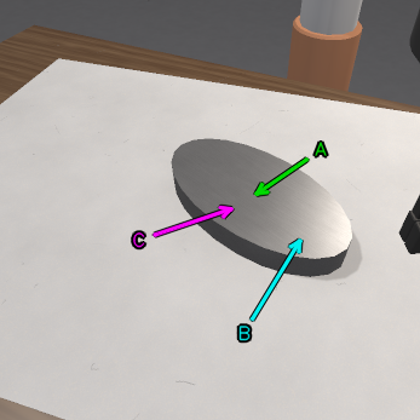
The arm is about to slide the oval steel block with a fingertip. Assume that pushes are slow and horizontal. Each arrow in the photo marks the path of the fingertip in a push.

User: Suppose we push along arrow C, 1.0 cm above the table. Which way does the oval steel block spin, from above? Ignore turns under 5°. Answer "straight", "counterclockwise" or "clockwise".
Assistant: straight
